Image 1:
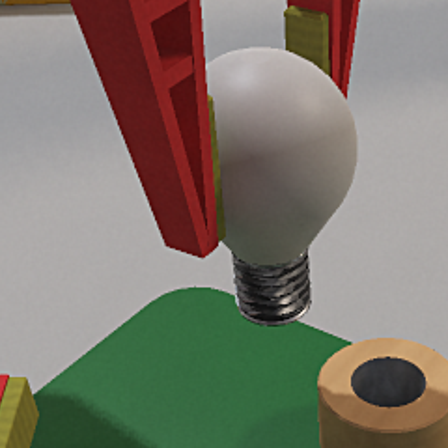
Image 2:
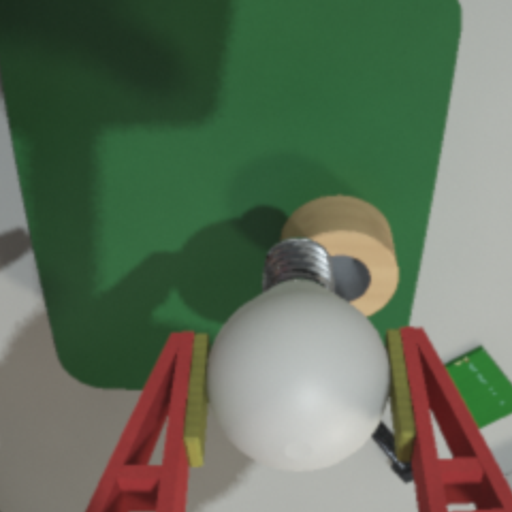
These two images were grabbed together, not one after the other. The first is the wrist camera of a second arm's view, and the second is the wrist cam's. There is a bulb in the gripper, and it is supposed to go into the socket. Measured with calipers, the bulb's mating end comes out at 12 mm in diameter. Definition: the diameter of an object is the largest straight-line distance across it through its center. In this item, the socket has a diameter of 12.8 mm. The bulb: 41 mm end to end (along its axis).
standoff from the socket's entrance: 15.7 mm
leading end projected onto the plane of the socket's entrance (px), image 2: x=297, y=212
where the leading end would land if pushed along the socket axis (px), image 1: x=278, y=378
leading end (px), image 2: x=298, y=263
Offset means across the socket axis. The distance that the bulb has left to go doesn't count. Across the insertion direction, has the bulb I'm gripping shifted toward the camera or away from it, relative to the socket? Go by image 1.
It has shifted away from the camera.
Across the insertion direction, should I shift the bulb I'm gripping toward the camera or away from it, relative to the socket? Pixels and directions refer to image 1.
I should shift it toward the camera.
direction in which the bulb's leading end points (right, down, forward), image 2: [0.00, -0.71, 0.71]
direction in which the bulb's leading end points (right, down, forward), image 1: [0.01, 0.72, 0.70]
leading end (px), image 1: x=274, y=304
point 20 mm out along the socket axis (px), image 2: x=345, y=349
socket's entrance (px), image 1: x=388, y=381
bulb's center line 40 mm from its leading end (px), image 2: x=298, y=446
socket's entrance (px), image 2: x=339, y=280
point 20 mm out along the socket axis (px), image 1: x=391, y=285
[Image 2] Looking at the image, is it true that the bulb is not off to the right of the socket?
Yes
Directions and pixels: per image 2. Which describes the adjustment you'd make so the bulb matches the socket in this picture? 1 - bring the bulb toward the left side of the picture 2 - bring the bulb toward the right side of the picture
2
